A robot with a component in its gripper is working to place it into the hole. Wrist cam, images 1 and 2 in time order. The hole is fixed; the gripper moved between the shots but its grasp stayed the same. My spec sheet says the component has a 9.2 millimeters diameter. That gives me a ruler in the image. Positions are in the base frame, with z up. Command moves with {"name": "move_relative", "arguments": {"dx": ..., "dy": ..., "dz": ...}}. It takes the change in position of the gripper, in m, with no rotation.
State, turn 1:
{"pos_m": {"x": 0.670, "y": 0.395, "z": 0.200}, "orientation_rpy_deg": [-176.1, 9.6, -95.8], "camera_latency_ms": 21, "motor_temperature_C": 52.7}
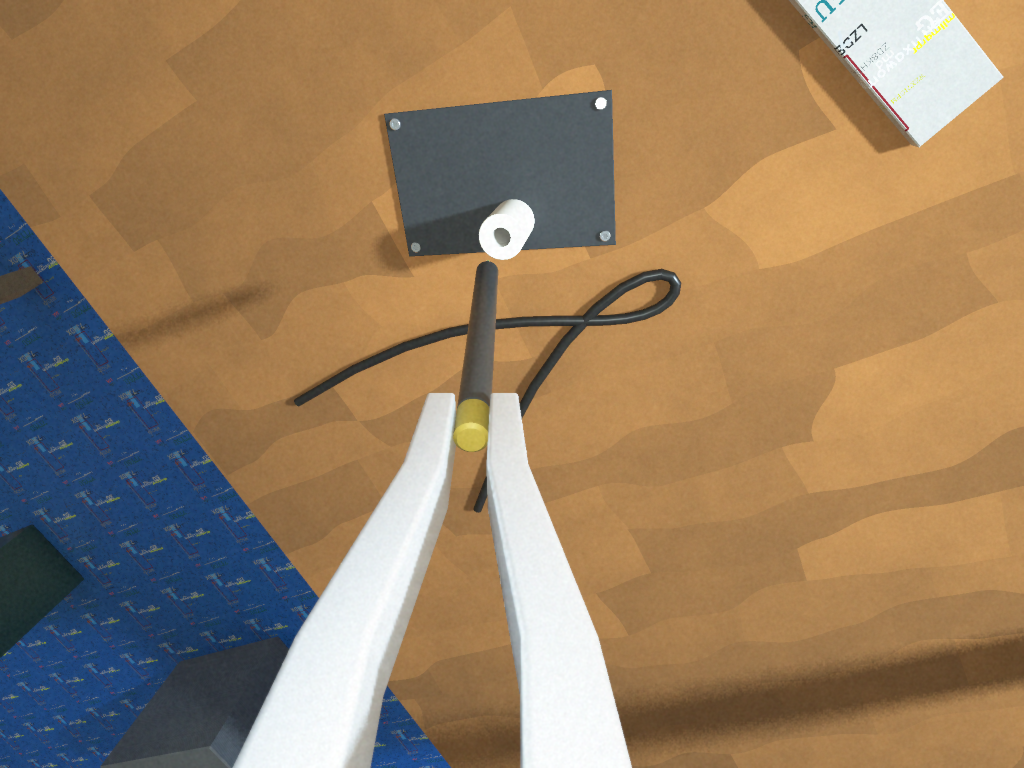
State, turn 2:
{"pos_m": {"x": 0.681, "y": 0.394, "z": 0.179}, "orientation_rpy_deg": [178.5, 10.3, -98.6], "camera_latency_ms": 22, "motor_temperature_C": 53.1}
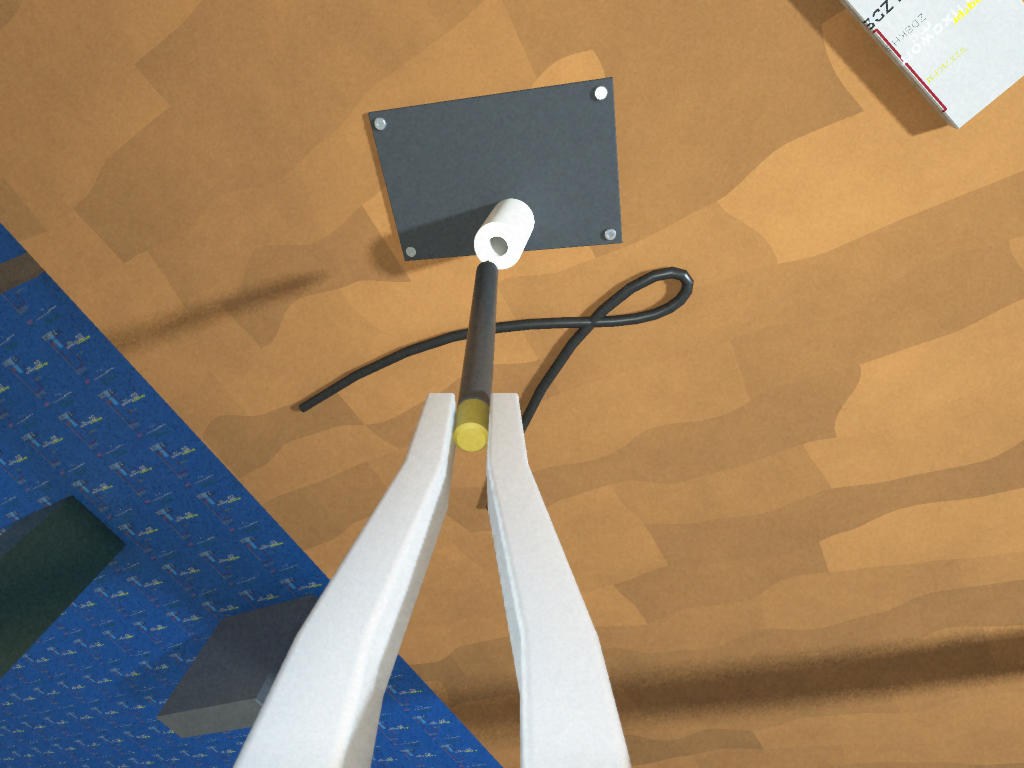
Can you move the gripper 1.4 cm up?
{"name": "move_relative", "arguments": {"dx": 0.000, "dy": 0.000, "dz": 0.014}}

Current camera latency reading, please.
22 ms

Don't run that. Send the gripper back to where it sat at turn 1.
{"name": "move_relative", "arguments": {"dx": -0.011, "dy": 0.001, "dz": 0.021}}
